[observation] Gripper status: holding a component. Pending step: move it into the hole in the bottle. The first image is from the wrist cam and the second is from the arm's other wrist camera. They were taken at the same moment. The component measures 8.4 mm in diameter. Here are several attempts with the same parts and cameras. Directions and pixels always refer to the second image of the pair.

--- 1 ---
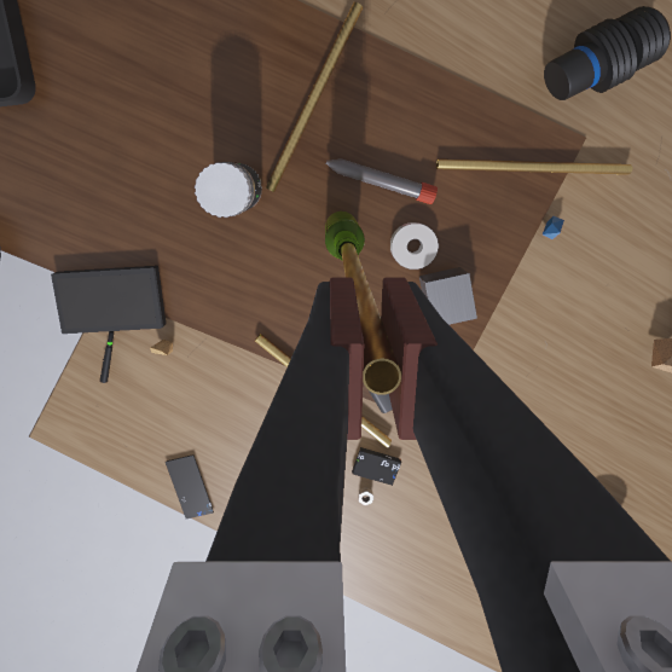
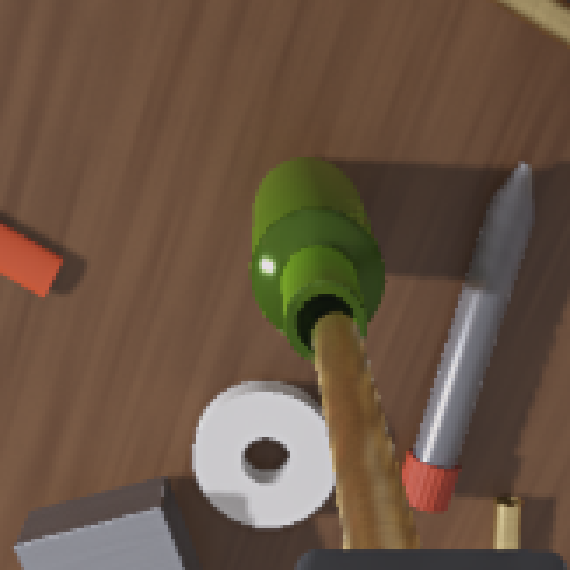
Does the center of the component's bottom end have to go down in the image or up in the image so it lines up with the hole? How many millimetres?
Up, 0.1 mm
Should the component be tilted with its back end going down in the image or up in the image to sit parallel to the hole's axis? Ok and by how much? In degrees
0°
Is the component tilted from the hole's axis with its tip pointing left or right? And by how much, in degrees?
Left, 1°
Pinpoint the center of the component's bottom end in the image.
x=336, y=337
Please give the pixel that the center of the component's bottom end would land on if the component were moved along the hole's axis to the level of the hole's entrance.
x=334, y=324

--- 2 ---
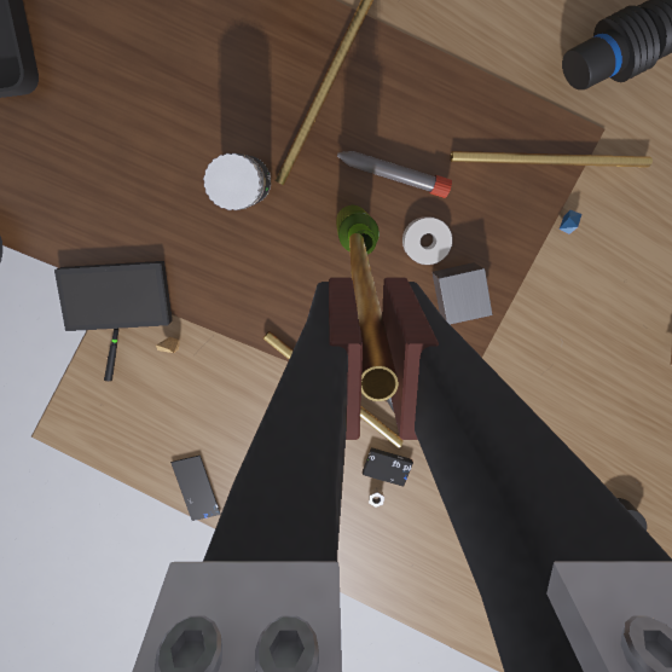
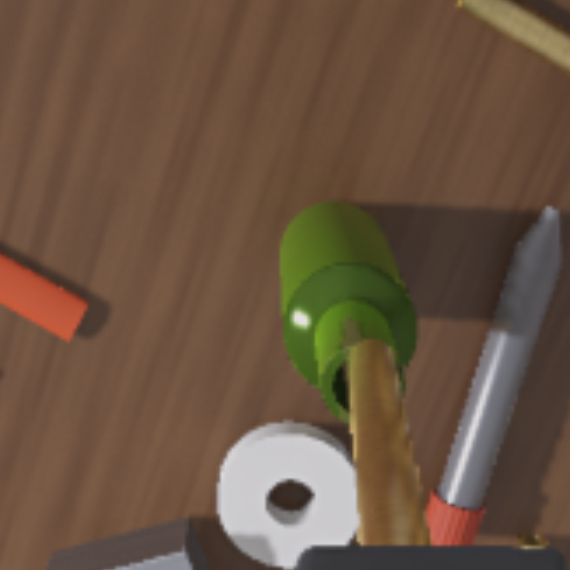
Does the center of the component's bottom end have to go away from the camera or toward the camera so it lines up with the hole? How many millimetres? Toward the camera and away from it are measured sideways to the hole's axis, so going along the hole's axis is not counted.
Away, 3.9 mm
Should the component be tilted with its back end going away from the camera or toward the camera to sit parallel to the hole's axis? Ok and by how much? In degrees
Away, 3°
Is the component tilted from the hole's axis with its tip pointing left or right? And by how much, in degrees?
Right, 2°
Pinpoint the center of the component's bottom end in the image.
x=371, y=362
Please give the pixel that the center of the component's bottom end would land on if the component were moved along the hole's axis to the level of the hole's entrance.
x=371, y=362

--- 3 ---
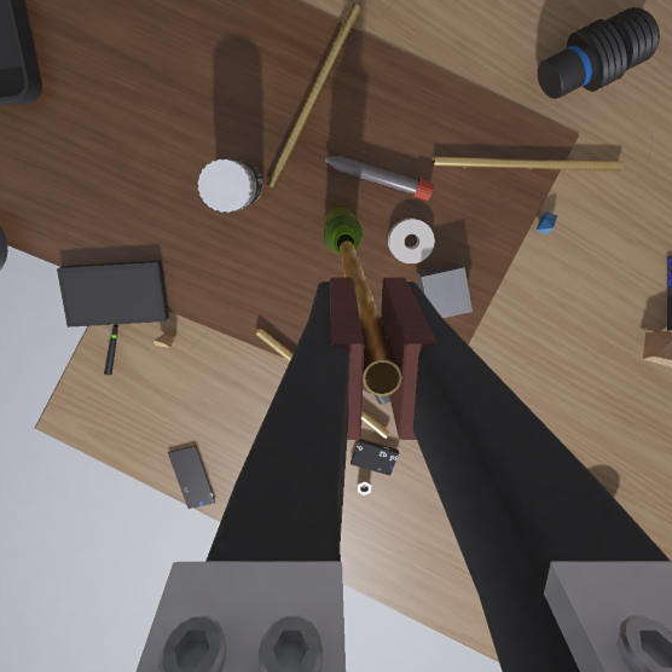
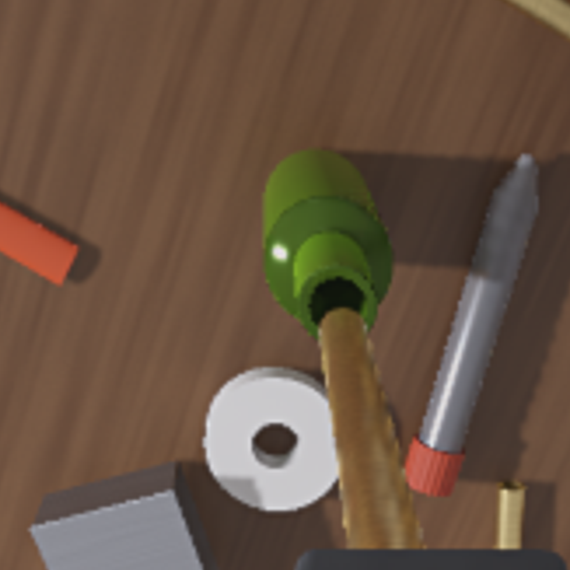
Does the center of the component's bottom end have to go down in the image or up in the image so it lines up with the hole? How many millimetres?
0.0 mm
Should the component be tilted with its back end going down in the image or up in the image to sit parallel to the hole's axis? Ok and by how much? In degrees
0°
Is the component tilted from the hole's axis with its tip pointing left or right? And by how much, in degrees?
0°
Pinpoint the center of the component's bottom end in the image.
x=343, y=332
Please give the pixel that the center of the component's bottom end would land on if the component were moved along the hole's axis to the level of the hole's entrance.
x=338, y=306
